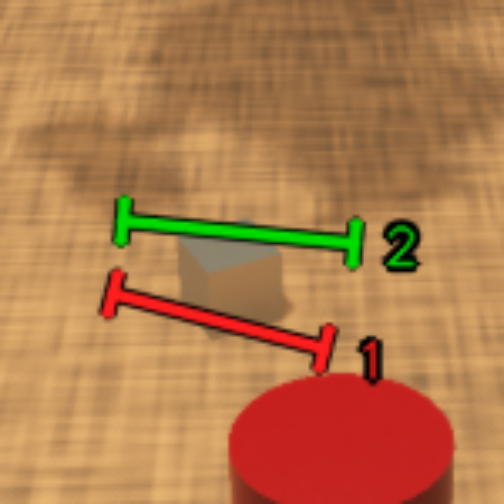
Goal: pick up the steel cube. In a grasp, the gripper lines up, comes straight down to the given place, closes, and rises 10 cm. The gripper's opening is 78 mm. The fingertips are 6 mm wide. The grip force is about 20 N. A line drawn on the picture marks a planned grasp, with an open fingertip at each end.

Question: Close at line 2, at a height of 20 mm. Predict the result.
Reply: A finger catches its edge, and pushes it aside.
